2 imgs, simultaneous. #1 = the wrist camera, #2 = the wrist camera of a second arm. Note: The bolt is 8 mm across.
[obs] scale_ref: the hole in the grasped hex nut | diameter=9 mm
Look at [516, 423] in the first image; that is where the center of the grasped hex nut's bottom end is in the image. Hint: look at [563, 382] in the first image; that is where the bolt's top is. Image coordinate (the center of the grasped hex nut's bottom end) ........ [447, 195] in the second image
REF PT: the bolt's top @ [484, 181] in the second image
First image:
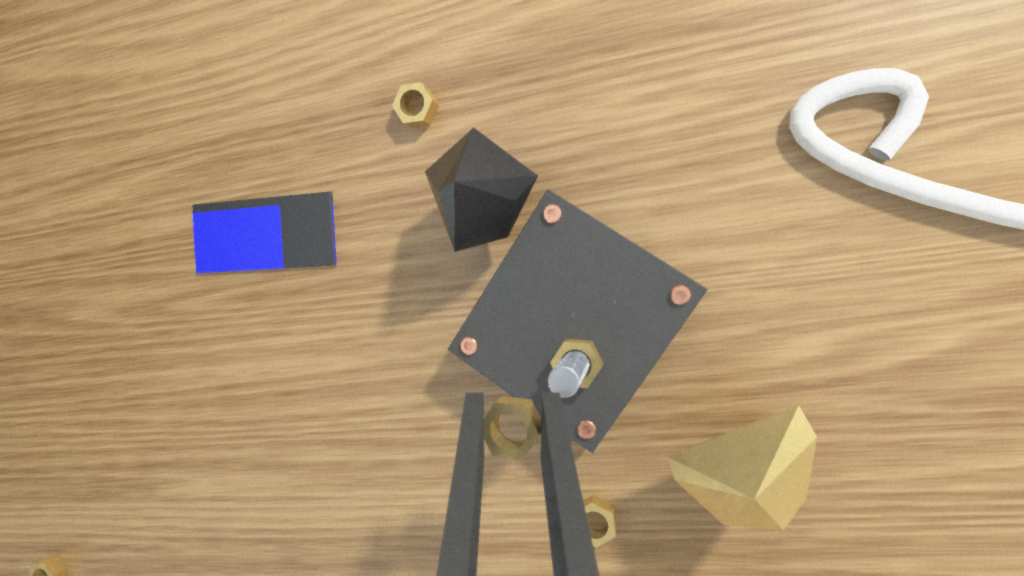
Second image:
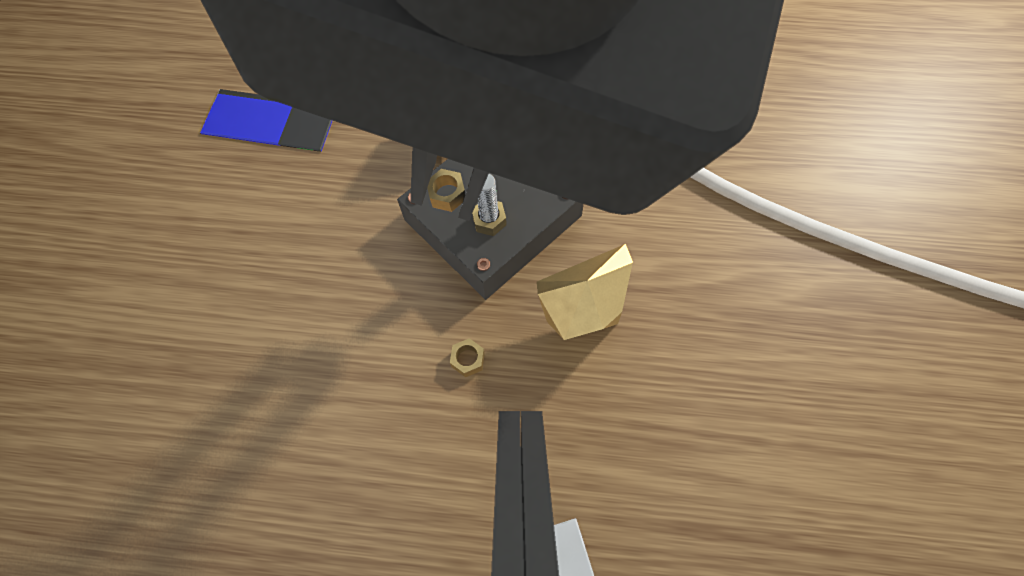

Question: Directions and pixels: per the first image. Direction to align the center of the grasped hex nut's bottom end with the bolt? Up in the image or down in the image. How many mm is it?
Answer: Up, 10 mm
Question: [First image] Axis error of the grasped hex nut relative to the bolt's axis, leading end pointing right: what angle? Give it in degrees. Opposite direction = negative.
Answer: 2
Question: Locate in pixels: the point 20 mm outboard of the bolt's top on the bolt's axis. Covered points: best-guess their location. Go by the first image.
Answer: [549, 401]
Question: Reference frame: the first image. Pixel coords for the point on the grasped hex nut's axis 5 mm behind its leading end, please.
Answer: [510, 428]
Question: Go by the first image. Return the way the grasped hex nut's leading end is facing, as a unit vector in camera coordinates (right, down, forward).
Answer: [0.28, -0.04, 0.96]
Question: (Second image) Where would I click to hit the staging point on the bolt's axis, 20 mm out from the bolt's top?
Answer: [481, 150]
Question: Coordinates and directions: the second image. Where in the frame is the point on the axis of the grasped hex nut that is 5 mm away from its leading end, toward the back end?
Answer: [445, 188]
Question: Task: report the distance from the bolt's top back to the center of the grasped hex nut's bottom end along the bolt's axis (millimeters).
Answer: 2 mm
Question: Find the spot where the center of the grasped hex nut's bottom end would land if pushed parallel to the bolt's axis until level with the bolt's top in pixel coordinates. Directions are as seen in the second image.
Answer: [448, 198]
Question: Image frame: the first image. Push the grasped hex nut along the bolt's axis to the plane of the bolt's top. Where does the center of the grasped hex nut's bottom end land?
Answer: [518, 420]
